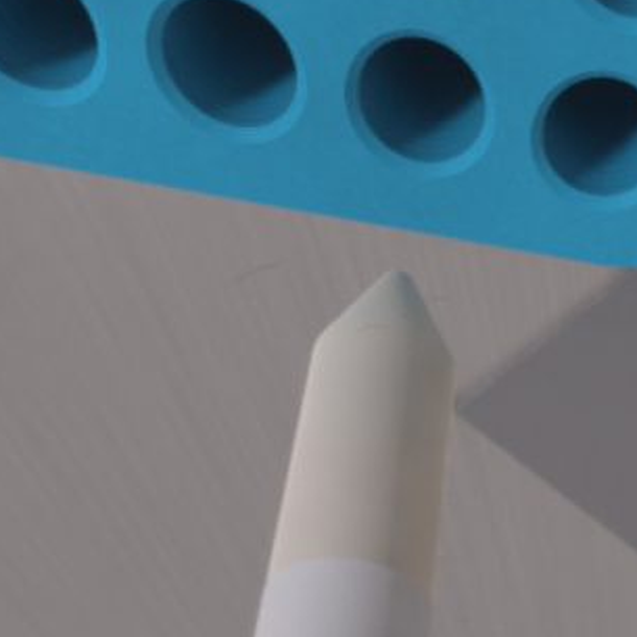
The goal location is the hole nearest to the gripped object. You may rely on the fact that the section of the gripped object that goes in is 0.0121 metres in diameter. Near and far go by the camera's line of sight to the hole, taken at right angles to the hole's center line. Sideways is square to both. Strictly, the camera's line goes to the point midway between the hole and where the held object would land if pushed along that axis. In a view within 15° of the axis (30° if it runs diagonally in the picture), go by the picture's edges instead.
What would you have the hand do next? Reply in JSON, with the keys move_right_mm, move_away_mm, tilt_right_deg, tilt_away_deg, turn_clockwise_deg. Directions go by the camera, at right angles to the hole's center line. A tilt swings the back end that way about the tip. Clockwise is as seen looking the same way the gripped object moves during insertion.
{"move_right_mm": -1.5, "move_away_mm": -4.1, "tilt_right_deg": -3, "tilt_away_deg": -5, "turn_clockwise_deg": 0}
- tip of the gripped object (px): [398, 283]
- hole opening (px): [420, 107]
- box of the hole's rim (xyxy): [356, 41, 484, 168]
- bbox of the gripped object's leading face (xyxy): [381, 270, 414, 296]
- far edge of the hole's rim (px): [408, 164]
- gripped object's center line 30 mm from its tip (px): [358, 549]
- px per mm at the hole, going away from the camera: 9.4
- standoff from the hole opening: 24 mm
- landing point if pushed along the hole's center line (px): [427, 149]
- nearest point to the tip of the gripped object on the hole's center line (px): [389, 240]
